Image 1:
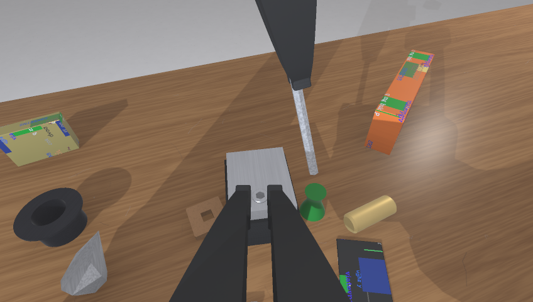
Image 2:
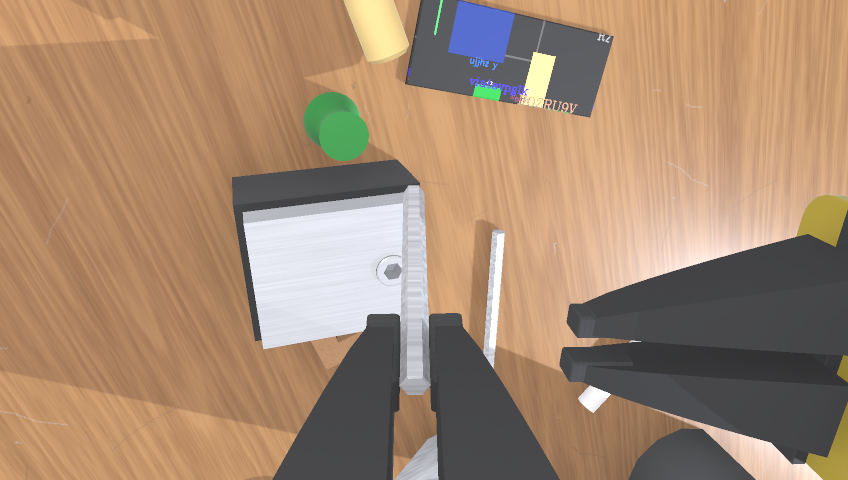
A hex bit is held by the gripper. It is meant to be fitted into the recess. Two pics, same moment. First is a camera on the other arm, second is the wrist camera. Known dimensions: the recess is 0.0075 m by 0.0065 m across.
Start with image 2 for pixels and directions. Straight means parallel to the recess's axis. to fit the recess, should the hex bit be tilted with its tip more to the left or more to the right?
left
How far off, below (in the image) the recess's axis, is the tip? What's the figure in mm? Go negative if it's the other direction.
-39.4
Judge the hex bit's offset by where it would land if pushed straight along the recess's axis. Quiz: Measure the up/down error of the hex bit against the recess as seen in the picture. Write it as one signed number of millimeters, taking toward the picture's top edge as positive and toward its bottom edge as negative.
+39.4 mm
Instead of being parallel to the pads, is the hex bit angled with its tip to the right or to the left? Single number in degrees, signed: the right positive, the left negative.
0
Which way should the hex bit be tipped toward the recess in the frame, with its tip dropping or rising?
dropping
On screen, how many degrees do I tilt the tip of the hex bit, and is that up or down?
12°, down
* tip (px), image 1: [313, 172]
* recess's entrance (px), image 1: [260, 195]
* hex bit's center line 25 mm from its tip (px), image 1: [307, 143]
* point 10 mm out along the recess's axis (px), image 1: [259, 187]
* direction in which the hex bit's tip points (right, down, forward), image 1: [0.25, 0.84, 0.49]
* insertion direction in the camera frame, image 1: [0.02, 0.71, 0.71]
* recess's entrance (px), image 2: [393, 271]
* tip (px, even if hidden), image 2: [413, 192]
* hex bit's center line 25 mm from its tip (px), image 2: [414, 235]
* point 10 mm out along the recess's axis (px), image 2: [399, 282]
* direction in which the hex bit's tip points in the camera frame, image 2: [-0.02, -0.57, 0.82]
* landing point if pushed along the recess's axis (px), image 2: [395, 172]
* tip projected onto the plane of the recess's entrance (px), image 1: [310, 192]
